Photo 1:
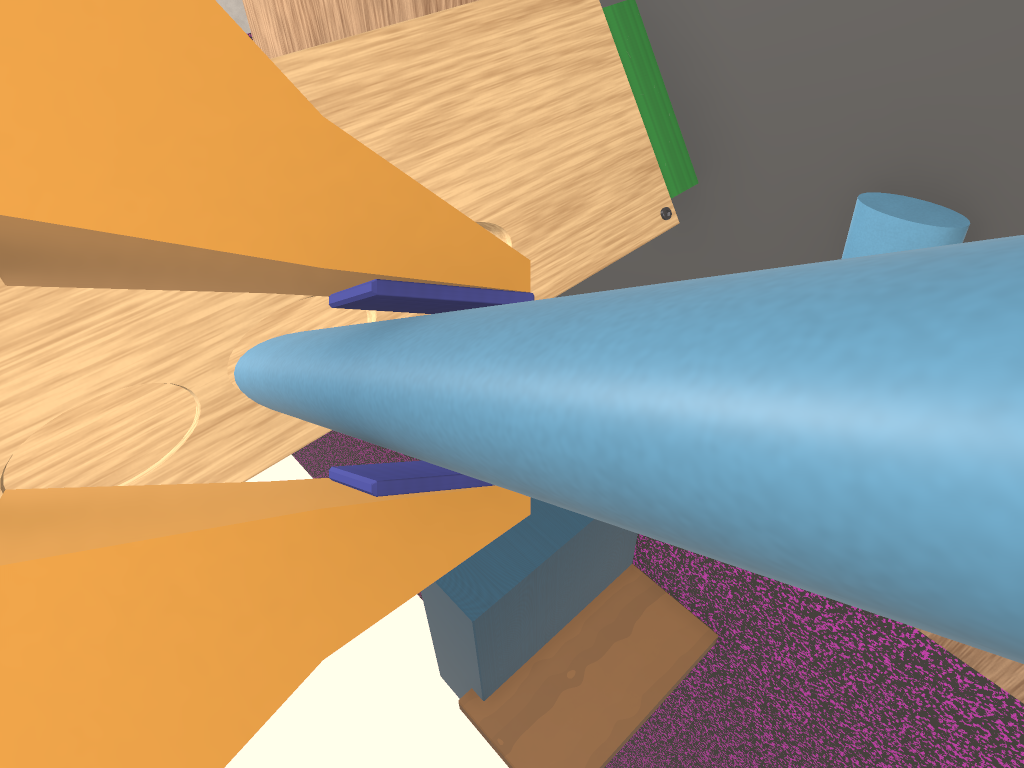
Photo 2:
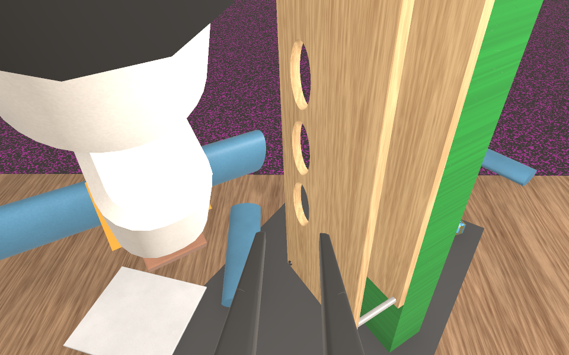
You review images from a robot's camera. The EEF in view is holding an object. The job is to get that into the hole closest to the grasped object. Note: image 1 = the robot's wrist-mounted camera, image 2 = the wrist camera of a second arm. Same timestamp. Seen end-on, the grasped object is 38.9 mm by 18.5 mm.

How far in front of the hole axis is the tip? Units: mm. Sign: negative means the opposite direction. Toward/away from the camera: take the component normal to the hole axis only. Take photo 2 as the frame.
-0.9
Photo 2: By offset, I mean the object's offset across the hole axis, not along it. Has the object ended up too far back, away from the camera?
Yes
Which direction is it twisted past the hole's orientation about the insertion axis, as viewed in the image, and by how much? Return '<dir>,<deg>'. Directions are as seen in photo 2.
clockwise,29
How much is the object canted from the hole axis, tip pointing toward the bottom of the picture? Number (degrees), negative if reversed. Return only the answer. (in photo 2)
3
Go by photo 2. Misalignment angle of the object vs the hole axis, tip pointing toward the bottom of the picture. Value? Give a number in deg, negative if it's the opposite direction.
3
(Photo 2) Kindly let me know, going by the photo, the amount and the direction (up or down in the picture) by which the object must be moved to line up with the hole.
Down, 8.5 mm
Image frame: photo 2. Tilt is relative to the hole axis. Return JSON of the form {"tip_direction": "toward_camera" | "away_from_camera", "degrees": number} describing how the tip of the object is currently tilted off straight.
{"tip_direction": "away_from_camera", "degrees": 2}
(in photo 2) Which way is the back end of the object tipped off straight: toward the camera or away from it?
The back end is tipped toward the camera.
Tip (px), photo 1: (333, 374)
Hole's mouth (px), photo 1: (306, 341)
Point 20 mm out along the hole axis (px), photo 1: (332, 337)
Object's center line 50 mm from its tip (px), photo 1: (428, 382)
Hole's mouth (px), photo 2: (300, 149)
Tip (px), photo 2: (256, 151)
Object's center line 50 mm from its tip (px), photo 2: (173, 178)
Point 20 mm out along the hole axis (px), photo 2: (272, 160)
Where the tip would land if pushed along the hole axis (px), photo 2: (295, 136)
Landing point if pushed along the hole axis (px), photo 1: (296, 375)
